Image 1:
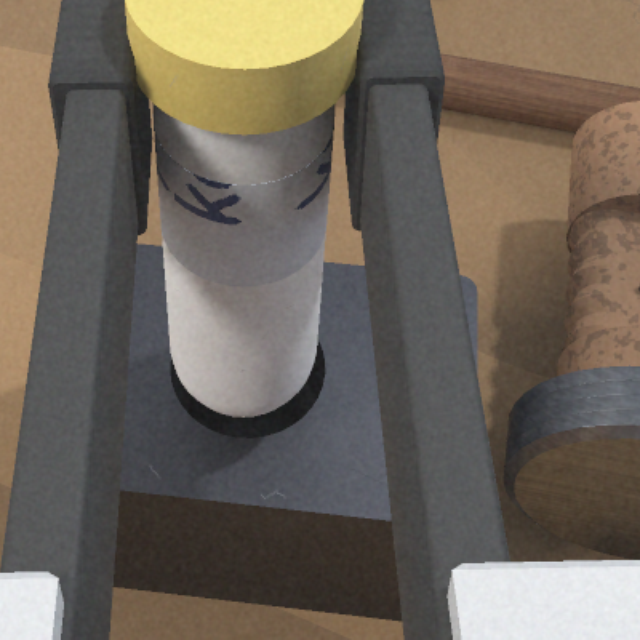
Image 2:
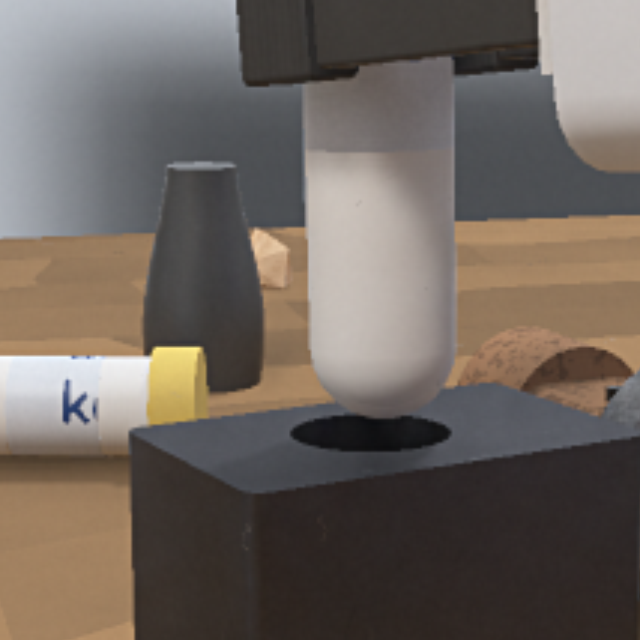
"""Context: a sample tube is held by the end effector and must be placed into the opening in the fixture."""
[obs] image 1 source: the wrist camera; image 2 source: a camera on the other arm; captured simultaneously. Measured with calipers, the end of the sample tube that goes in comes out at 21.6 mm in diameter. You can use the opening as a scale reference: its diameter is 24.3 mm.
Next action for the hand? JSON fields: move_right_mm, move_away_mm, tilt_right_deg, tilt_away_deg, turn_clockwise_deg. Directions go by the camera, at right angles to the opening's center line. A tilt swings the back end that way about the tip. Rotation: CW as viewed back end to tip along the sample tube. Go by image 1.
{"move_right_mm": 0.7, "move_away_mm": 4.2, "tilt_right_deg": -1, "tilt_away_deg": -2, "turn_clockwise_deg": 0}
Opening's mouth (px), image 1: (247, 365)
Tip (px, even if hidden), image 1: (243, 379)
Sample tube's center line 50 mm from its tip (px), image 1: (243, 166)
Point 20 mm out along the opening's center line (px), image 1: (247, 296)
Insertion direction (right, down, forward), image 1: [0.00, 0.68, 0.74]
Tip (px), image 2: (384, 416)
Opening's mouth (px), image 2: (370, 432)
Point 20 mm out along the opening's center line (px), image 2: (370, 301)
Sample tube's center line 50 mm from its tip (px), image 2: (378, 75)
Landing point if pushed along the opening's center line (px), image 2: (384, 438)
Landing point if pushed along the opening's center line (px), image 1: (243, 389)

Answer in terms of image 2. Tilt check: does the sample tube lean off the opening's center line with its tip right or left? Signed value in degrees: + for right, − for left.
1.0

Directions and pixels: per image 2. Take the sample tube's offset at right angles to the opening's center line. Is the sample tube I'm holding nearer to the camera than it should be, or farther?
It's nearer than it should be.
